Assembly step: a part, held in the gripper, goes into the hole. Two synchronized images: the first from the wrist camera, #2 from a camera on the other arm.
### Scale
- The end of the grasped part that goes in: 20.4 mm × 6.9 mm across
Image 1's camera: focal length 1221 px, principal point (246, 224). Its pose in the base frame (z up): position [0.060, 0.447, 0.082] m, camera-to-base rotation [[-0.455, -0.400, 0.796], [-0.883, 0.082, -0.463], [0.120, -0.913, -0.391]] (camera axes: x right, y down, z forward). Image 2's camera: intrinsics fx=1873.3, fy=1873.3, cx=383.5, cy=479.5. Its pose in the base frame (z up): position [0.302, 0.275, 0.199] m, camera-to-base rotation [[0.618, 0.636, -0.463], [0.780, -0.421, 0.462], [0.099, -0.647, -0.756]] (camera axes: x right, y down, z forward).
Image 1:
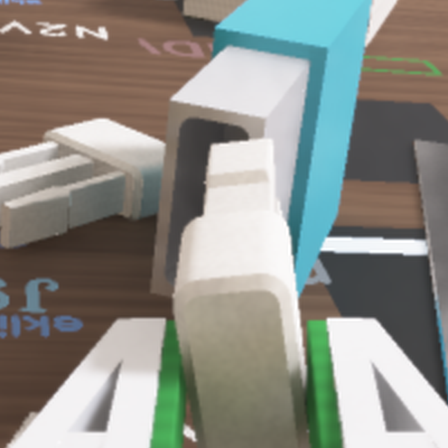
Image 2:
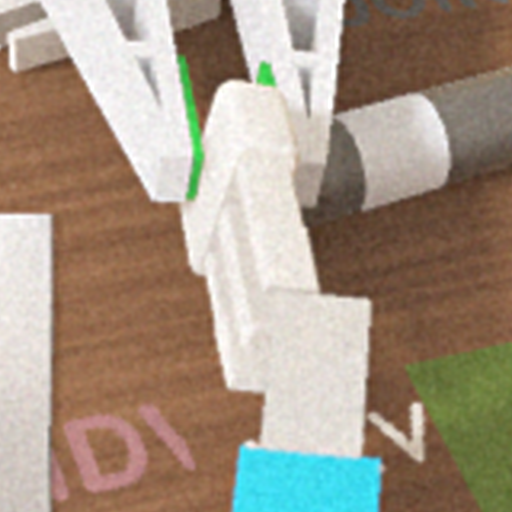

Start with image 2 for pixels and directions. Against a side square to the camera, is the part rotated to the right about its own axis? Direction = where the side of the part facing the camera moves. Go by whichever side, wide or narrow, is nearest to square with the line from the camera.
Yes

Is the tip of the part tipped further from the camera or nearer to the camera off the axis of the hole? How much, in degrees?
2° nearer

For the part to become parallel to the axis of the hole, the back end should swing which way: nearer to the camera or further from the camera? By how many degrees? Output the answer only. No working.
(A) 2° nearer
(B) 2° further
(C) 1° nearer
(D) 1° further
A

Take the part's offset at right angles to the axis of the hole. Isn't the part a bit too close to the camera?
Yes

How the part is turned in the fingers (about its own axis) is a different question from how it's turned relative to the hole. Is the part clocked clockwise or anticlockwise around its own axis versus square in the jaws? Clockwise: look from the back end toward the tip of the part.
Anticlockwise

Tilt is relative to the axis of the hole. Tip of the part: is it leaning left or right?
Right.

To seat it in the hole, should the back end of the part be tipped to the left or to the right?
right

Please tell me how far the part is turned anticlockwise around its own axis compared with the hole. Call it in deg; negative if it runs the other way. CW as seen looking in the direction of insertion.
14
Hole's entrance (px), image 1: (205, 208)
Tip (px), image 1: (250, 215)
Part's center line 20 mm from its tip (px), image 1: (248, 299)
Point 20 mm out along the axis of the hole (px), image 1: (155, 276)
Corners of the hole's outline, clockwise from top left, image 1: (180, 114), (251, 128), (229, 298), (163, 284)
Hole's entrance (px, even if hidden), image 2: (316, 365)
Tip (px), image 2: (272, 340)
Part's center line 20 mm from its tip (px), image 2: (250, 238)
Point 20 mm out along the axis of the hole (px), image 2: (326, 259)
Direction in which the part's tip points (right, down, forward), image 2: [0.19, 0.73, -0.65]
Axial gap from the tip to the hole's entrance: 2.4 mm
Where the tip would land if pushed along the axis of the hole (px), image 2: (271, 354)
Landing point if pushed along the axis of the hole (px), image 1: (255, 208)
